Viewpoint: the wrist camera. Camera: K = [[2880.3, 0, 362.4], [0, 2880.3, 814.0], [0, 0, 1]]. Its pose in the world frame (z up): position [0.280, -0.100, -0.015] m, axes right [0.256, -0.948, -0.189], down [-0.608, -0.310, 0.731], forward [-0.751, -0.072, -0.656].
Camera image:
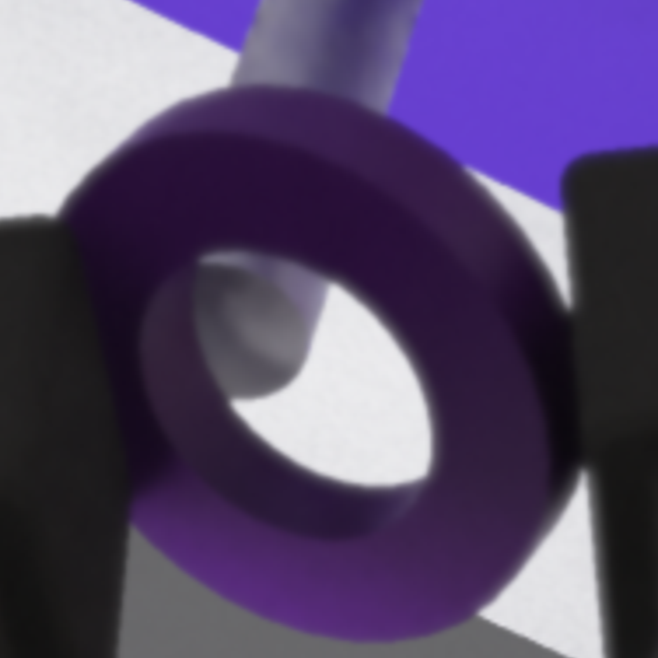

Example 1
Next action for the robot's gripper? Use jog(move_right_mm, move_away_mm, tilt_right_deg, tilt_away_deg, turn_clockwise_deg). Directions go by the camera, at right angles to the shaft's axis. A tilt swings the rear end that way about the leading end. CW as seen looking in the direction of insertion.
jog(-4.3, 4.8, 17, 0, 0)
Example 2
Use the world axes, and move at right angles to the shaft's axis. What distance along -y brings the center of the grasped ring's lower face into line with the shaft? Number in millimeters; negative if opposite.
-4.3
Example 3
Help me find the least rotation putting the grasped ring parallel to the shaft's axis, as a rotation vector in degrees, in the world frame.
[17, 0, 0]
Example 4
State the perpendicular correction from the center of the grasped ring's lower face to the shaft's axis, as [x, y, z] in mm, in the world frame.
[-4.8, 4.3, 0.0]
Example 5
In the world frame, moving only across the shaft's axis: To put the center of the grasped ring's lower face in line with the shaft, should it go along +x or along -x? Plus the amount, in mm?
-x, 4.8 mm
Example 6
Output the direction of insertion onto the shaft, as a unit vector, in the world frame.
[0.00, 0.00, -1.00]
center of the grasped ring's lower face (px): (333, 347)
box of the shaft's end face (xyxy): [140, 262, 309, 400]
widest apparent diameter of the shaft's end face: 174 px
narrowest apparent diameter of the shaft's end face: 131 px
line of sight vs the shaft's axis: 41 deg
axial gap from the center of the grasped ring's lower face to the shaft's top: 4.3 mm
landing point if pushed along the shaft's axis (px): (354, 280)
